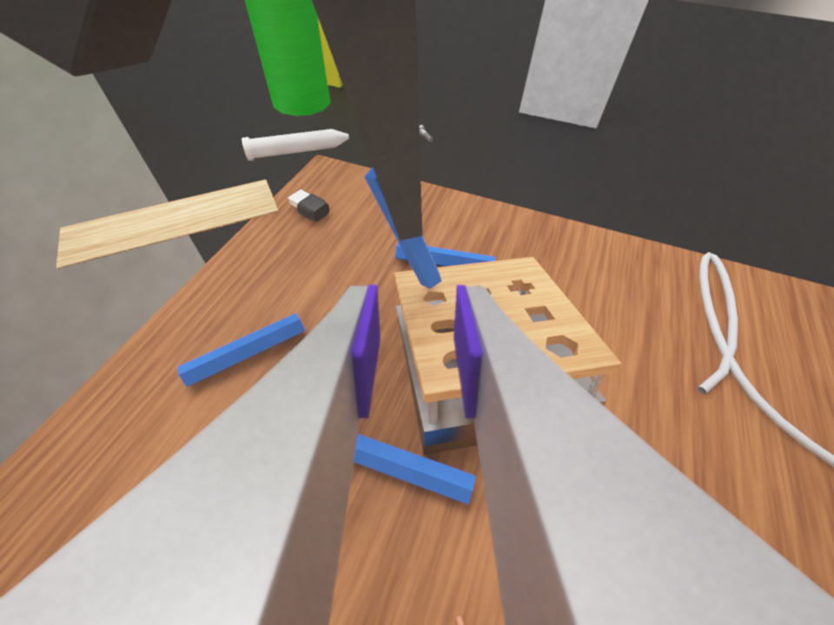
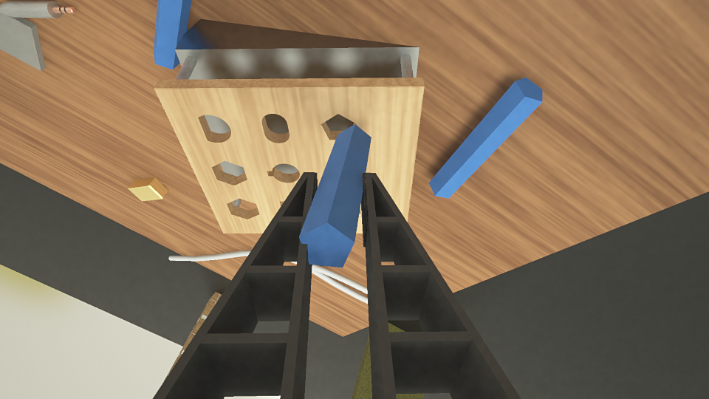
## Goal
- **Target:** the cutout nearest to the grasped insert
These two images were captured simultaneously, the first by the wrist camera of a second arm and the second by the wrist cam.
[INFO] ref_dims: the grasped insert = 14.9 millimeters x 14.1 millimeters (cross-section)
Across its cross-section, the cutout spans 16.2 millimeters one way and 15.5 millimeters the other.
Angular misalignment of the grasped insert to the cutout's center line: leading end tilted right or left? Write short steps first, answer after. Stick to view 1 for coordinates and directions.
Leading end at (431, 280)
30 mm back along its center line: (414, 245)
If it were straight, that would be at (431, 238)
The difference has a component of 17.2 px left
At about 1.67 px/mm, that's 17.2 / 1.67 = 10.3 mm
Its rear end leans asin(10.3 / 30) = 20° that way, so its leading end points right
Answer: right
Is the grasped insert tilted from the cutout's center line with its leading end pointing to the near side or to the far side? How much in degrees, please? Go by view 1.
far side, 8°
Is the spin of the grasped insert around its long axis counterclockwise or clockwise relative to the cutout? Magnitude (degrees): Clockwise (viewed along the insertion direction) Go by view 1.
clockwise, 3°
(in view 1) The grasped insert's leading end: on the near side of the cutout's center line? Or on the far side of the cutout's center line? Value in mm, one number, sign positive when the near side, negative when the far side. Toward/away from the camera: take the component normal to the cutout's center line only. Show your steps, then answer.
View 1: leading end at (431, 280), cutout at (434, 297)
View 2: leading end at (354, 141), cutout at (339, 128)
Let g be the gap along the axis, d the offset away from view 1's camera, and s the offset to the right in view 1
s ≈ -2.1 mm
In view 1 it looks 11.3 mm out along the axis: 0.81 g + 0.59 d = 11.3
In view 2 it looks 6.9 mm across the axis (right is positive): 0.99 d - 0.11 s = 6.9
Solving: g = 9.0 mm, d = 6.7 mm
Answer: -6.7
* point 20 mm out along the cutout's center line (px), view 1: (435, 271)
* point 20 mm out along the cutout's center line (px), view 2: (337, 159)
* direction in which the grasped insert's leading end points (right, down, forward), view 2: [0.08, -0.48, 0.87]
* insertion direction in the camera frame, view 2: [0.02, -0.77, 0.64]
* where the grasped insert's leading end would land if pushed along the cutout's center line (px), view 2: (354, 127)
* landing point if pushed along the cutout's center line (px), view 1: (431, 291)
